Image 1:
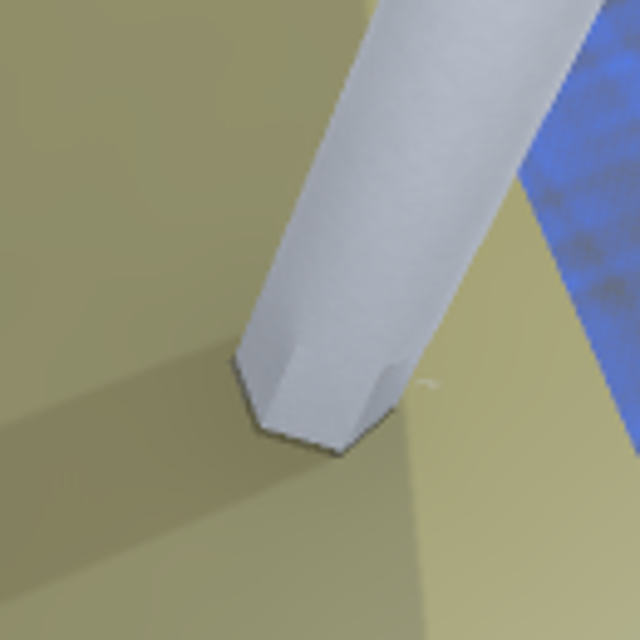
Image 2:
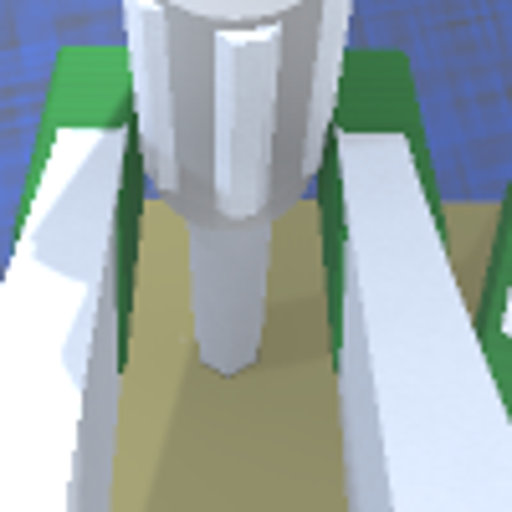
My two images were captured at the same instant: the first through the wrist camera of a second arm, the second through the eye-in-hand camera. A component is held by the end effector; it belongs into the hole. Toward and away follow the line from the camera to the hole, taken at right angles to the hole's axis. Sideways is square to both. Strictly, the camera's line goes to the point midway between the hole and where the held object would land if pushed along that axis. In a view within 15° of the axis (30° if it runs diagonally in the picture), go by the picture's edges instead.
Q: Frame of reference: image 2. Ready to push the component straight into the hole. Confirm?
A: Yes. It's lined up and straight, so push it straight in.
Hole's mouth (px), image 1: (312, 384)
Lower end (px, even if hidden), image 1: (313, 384)
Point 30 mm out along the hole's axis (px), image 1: (453, 78)
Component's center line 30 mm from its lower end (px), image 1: (453, 77)
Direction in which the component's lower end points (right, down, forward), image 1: [-0.04, 0.53, 0.85]
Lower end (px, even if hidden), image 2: (228, 345)
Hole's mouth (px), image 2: (228, 346)
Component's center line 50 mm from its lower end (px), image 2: (229, 240)
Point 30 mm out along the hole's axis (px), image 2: (228, 288)
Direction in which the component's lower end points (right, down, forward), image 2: [-0.04, 0.31, 0.95]
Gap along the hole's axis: 0 mm
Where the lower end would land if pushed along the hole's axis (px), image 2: (228, 345)
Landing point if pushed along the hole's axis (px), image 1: (313, 385)
